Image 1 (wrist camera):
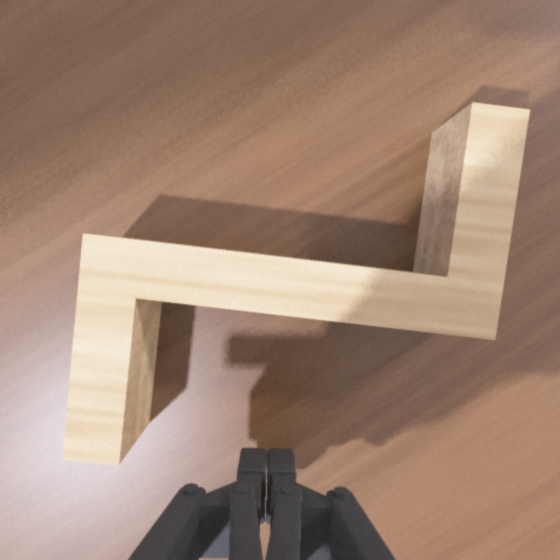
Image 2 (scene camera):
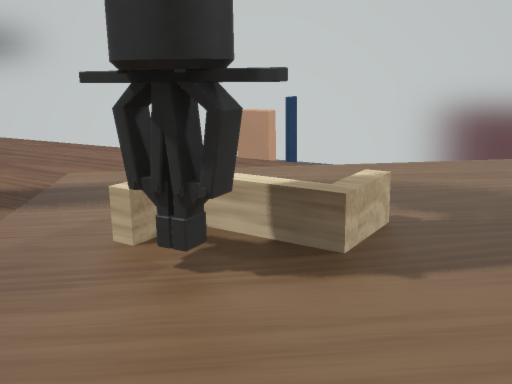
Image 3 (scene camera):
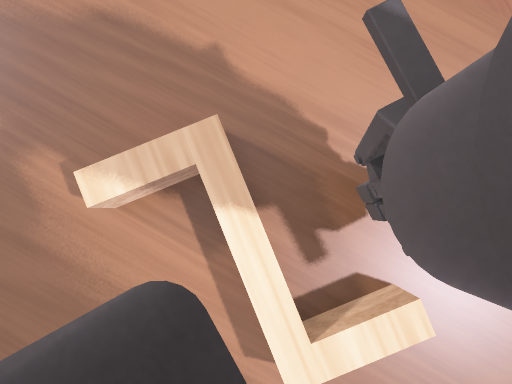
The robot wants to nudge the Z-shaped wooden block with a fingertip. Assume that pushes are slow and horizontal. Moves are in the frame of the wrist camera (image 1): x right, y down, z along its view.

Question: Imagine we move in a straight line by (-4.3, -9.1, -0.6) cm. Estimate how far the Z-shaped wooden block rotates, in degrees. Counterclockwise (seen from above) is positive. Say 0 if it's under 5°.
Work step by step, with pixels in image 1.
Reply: The push goes from (266, 472) to (140, 216).
In image 1, it goes mostly up.
The center of mass is at (290, 283).
The push's line passes left of the center of mass.
Pushing up, left of the center of mass, turns it clockwise.
Answer: -27
